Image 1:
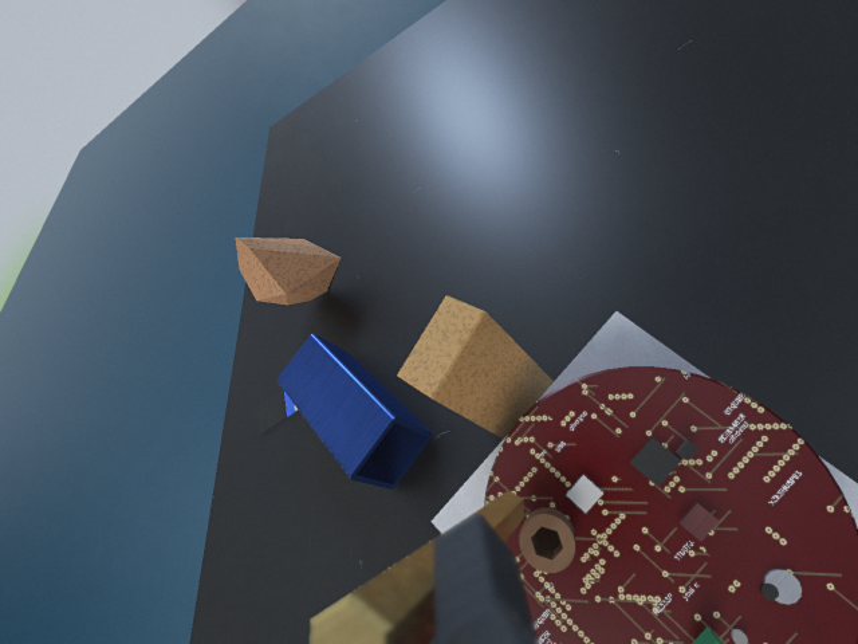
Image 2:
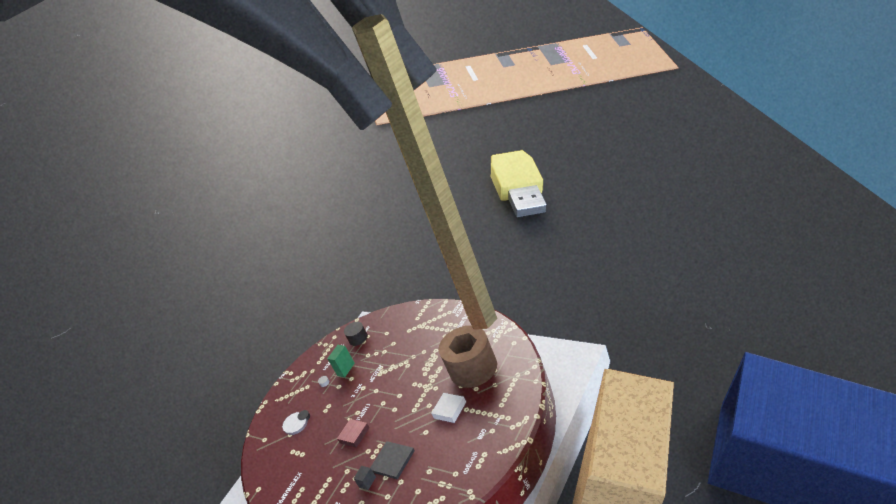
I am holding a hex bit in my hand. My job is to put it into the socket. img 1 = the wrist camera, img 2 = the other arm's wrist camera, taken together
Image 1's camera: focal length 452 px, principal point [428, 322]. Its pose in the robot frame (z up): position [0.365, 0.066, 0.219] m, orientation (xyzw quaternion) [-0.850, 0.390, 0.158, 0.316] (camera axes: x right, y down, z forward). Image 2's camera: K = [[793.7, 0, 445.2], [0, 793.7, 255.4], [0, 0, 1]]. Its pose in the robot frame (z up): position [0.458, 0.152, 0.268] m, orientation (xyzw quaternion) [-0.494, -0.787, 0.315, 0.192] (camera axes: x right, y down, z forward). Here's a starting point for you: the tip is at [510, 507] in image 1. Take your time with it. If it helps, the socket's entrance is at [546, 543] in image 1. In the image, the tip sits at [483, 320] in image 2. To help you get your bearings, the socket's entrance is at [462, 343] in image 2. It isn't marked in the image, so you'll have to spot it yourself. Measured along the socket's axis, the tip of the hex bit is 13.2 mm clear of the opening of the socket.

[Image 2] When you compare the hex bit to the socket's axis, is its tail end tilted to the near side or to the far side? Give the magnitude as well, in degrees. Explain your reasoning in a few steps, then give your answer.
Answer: If it were straight, the hex bit would be seen about 49° from end-on
It's seen about 48° from end-on
Its tail end leans 49 - 48 = 1° to the near side, so its tip points to the far side
Final answer: Near side, 1°
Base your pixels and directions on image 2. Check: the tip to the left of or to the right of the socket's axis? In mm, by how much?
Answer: Right, 7.4 mm
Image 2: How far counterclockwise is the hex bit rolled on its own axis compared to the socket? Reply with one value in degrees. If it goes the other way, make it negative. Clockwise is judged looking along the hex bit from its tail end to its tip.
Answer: -14
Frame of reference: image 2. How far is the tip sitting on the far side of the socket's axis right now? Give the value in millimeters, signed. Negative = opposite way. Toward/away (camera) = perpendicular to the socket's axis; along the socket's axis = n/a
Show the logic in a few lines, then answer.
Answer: Image 2: tip at [483, 320], socket at [462, 343]
Image 1: tip at [510, 507], socket at [546, 543]
Let g be the gap along the axis, d the offset away from image 2's camera, and s the offset to the right in image 2
s ≈ 7.4 mm
In image 2 it looks 3.1 mm out along the axis: 0.75 g + 0.66 d - 0.02 s = 3.1
In image 1 it looks -4.6 mm out along the axis: 0.23 g + 0.94 d + 0.26 s = -4.6
Solving: g = 13.3 mm, d = -10.2 mm
Final answer: -10.2
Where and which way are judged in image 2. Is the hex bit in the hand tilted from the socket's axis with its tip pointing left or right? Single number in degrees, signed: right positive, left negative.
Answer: -1
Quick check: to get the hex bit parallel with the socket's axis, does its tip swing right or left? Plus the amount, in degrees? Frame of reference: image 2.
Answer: Right, 1°
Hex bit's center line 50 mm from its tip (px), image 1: [458, 554]
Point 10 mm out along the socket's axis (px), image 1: [544, 553]
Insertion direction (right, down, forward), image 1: [0.30, 0.22, 0.93]
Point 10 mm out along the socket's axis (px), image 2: [451, 317]
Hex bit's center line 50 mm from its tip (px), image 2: [421, 159]
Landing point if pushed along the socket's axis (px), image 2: [497, 356]
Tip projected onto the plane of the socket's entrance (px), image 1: [516, 499]
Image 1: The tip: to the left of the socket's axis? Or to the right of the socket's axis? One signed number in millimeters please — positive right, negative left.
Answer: -7.2
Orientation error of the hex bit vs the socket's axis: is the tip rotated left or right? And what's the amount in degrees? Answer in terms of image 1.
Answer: Right, 1°
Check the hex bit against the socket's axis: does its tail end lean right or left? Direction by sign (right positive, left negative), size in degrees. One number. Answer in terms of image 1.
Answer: -1
